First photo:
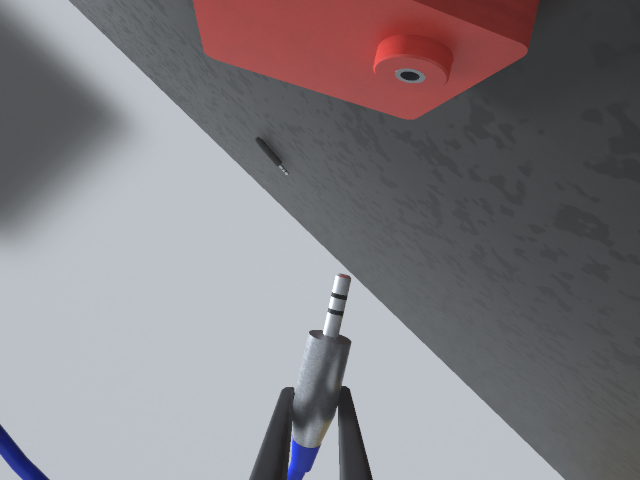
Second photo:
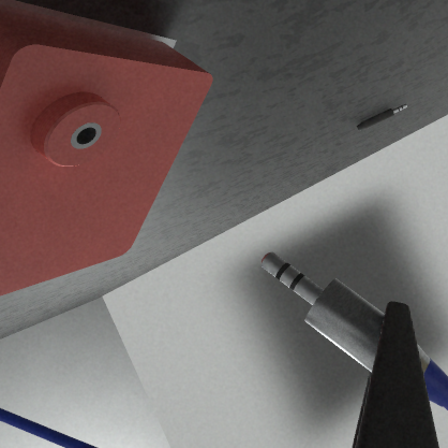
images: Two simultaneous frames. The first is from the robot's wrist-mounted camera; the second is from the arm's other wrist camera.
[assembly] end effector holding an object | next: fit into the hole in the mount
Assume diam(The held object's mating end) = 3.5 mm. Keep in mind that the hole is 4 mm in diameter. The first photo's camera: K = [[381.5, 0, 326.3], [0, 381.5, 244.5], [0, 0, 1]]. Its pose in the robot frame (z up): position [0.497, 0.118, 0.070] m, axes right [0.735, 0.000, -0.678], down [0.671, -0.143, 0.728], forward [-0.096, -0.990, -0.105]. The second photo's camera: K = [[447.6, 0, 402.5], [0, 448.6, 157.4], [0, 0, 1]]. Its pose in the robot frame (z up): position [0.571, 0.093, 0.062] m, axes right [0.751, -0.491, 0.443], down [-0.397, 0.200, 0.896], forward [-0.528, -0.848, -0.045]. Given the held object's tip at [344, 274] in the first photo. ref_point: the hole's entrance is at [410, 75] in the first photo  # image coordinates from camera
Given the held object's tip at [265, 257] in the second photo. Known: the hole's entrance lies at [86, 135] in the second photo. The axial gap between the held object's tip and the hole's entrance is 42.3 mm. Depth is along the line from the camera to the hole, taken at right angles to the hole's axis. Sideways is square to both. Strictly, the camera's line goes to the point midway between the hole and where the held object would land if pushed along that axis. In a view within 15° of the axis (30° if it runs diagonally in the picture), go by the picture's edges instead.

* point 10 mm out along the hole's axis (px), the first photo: [398, 124]
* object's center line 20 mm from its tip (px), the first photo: [324, 363]
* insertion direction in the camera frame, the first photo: [0.22, -0.98, -0.02]
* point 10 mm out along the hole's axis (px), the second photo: [122, 163]
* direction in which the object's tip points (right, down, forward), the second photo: [-0.82, -0.54, 0.17]
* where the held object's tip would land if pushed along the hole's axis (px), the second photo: [113, 143]
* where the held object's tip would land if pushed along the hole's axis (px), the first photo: [386, 84]
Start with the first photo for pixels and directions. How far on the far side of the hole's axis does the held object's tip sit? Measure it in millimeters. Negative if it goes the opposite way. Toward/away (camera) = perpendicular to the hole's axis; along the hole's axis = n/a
6.0
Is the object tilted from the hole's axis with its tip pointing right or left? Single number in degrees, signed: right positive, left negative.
0
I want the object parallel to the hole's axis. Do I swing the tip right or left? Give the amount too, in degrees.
0°
